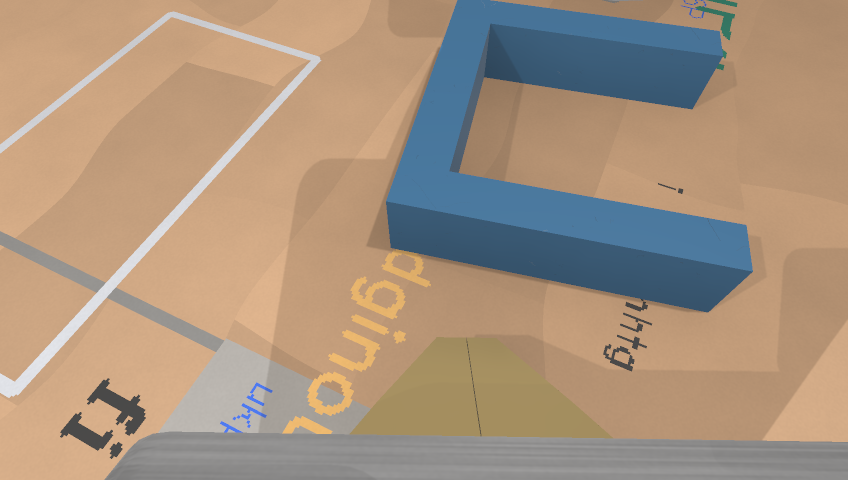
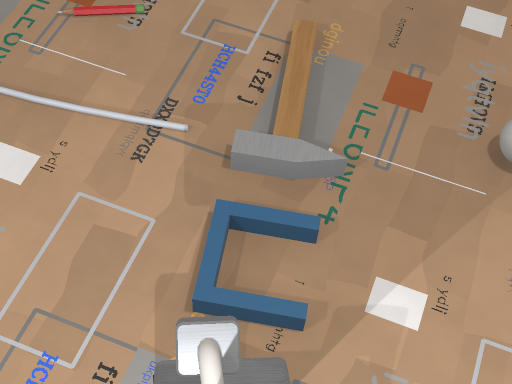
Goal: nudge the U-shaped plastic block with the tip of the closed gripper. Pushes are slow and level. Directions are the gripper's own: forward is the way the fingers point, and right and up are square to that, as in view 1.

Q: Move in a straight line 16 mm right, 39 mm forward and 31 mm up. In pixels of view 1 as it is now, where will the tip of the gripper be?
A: [512, 205]

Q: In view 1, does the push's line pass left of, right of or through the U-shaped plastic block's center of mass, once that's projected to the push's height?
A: Through it

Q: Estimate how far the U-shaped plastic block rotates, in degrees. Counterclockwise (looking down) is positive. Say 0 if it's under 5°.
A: 0
